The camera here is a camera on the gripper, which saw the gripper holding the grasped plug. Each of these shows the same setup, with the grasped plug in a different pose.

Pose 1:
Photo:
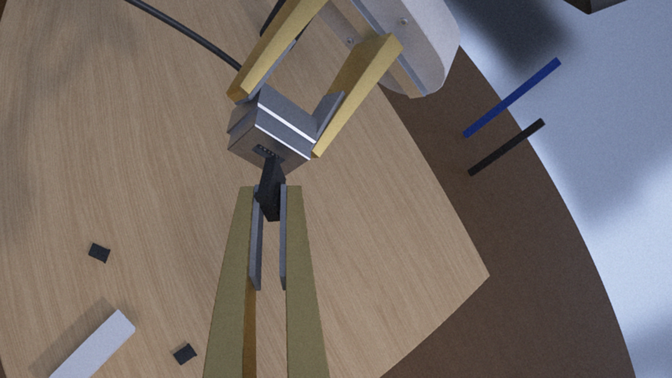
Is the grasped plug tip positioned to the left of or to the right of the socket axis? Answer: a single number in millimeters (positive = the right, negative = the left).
3.6
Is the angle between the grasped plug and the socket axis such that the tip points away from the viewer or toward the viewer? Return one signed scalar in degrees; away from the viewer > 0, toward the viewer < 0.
5
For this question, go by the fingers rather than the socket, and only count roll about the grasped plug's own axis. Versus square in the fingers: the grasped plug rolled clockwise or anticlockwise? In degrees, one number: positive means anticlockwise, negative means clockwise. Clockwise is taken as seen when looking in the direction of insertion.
14
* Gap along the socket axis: 4.3 mm

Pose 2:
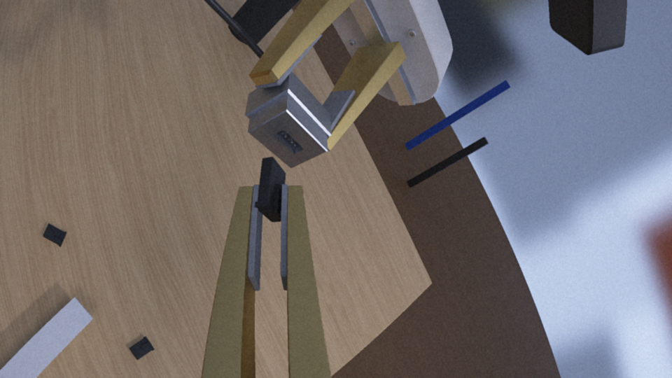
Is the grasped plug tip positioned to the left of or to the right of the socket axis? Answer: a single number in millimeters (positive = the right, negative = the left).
-5.1
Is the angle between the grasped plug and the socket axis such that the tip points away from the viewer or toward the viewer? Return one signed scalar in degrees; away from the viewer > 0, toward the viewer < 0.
-10
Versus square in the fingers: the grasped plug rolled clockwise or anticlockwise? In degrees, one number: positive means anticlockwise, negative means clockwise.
19
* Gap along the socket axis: 8.8 mm
